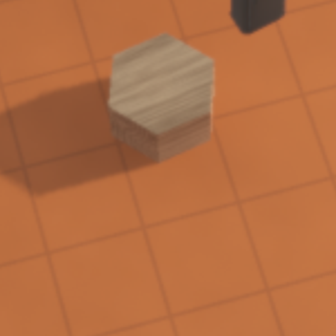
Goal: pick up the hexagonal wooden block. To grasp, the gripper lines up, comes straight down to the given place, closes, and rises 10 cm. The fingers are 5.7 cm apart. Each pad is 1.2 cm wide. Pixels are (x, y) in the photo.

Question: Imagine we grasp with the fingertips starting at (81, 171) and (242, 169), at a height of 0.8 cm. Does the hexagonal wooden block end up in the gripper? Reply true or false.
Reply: false
